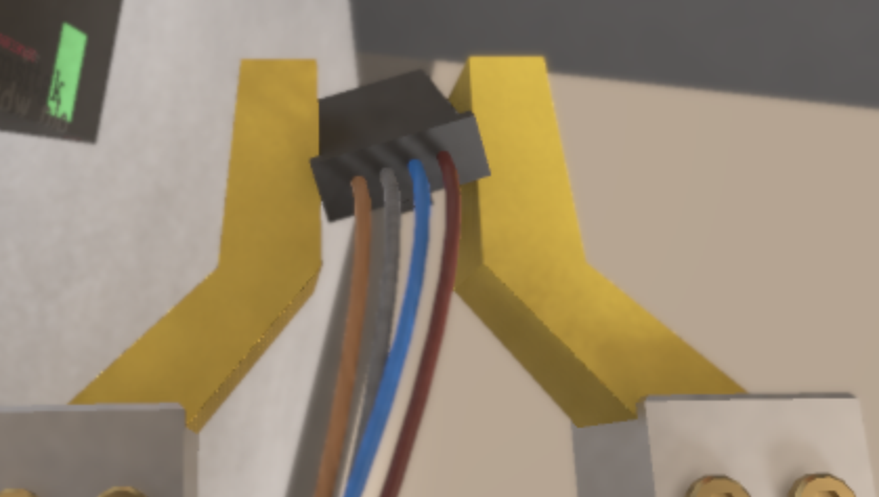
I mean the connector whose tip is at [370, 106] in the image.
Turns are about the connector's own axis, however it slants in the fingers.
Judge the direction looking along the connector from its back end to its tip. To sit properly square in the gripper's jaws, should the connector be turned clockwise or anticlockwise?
clockwise
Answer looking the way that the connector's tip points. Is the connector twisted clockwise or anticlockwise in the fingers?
anticlockwise
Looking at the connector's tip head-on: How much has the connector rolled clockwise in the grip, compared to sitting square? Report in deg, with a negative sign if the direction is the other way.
17
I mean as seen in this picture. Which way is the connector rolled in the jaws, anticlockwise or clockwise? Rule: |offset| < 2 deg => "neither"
anticlockwise
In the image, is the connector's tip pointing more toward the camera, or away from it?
away
